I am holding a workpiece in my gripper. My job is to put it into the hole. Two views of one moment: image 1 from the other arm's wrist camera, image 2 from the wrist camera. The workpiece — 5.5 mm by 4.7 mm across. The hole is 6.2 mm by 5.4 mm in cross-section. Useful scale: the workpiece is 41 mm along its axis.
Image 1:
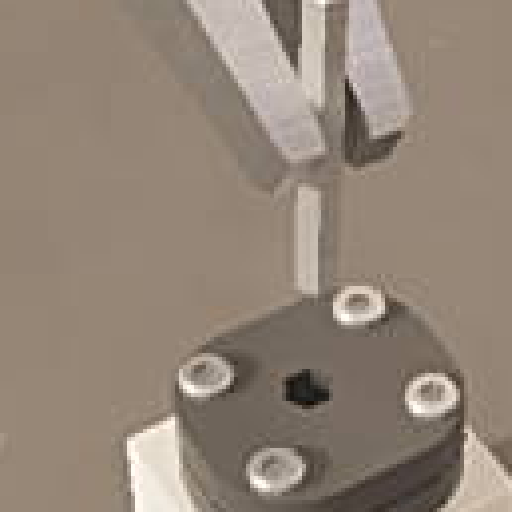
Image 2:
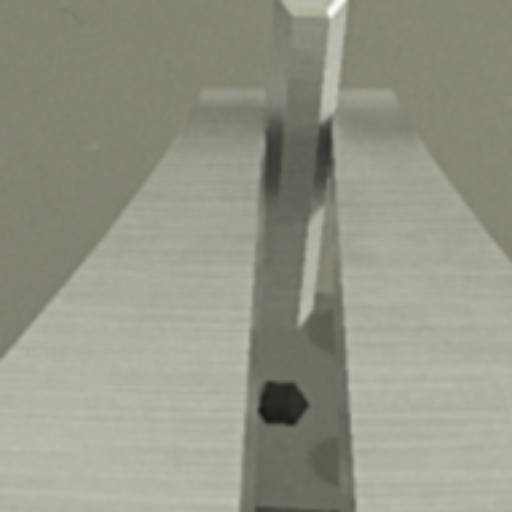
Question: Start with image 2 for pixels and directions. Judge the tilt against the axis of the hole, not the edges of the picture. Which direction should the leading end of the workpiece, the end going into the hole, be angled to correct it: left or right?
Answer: left

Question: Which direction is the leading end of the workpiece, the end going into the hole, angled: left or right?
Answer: right

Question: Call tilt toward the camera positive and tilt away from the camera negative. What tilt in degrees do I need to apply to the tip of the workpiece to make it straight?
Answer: +2°

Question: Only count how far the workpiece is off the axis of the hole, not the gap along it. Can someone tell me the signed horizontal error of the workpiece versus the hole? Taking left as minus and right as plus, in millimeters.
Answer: -1.7 mm

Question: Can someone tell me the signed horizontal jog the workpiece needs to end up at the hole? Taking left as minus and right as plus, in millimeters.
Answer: +1.7 mm

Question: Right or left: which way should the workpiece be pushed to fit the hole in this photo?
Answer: It should be pushed to the right.
